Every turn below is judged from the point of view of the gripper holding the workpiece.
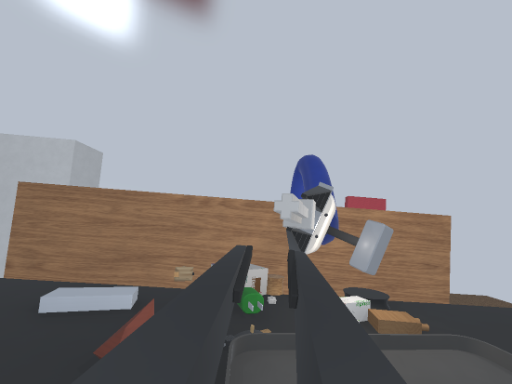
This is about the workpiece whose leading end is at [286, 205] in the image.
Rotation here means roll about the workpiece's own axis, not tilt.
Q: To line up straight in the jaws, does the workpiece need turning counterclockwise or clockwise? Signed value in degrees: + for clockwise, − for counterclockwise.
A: -20
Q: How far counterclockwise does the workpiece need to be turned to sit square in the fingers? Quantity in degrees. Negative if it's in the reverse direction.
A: 20
